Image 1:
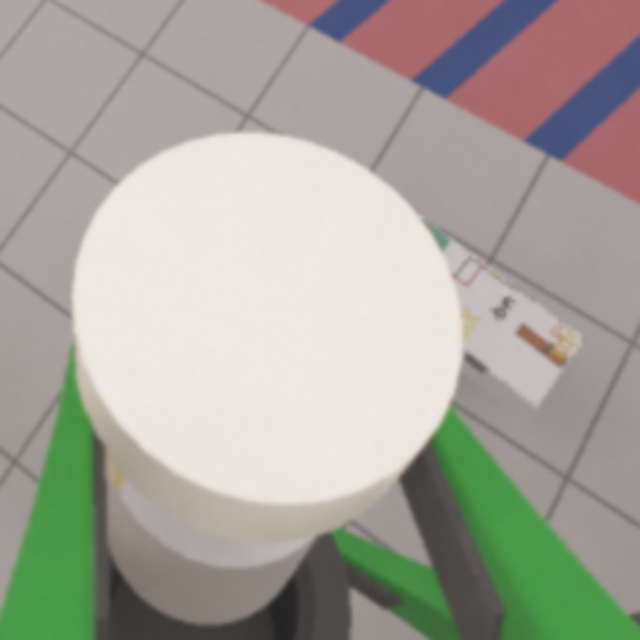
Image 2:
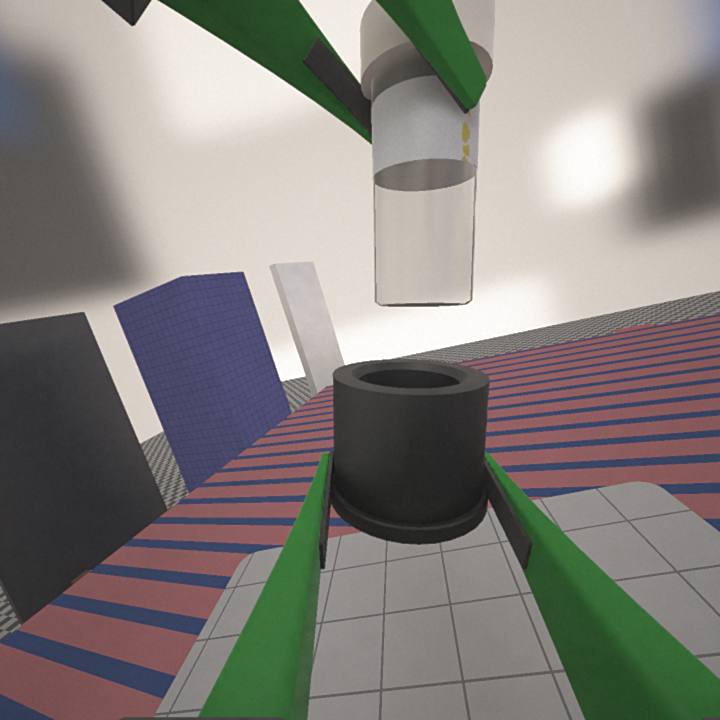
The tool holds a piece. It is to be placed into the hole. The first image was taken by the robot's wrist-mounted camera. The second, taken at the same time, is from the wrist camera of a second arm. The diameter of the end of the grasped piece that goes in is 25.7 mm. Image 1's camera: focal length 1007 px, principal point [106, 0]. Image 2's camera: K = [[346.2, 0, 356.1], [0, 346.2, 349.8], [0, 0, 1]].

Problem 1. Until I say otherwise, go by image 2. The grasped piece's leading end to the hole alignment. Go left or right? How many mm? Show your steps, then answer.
Tip at [422, 304], hole at [408, 372]
Gap along the axis ≈ 17.9 mm
Pushed straight in, it lands at [420, 369]
Its miss has a component of 11.7 px right
Scale that way ≈ 3.73 px/mm
Offset = 11.7 / 3.73 = 3.1 mm
=> 3.1 mm left
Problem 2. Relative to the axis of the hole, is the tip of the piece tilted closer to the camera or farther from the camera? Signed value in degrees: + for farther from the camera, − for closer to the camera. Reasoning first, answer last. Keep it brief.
If it were straight, the piece would be seen about 88° from end-on
It's seen about 87° from end-on
Its tail end leans 88 - 87 = 1° closer to the camera, so its tip points farther from the camera
=> 1
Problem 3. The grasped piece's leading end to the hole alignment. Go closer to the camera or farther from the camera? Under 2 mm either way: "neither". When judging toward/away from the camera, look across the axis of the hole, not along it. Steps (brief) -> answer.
Image 2: tip at [422, 304], hole at [408, 372]
Image 1: tip at [202, 510], hole at [205, 589]
Let g be the gap along the axis, d the offset away from image 2's camera, and s the offset to the right in image 2
s ≈ 3.1 mm
In image 2 it looks 18.4 mm out along the axis: 0.97 g + 0.23 d = 18.4
In image 1 it looks -3.5 mm across the axis (right is positive): -0.96 d + 0.27 s = -3.5
Solving: g = 17.9 mm, d = 4.5 mm
=> closer
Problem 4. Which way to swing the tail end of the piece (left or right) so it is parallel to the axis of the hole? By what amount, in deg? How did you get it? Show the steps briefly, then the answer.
Tip at [422, 304]
50 mm back along its center line: [424, 97]
If it were straight, that would be at [428, 99]
The difference has a component of 4.5 px left
At about 4.19 px/mm, that's 4.5 / 4.19 = 1.1 mm
Its tail end leans asin(1.1 / 50) = 1° that way, so its tip points right
=> 1 degree right
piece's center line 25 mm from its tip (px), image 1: [219, 450]
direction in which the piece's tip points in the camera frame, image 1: [-0.01, 0.65, 0.76]
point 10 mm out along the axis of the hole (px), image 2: [409, 335]
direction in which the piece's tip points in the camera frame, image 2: [0.02, 0.98, 0.18]
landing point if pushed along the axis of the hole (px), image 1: [192, 547]
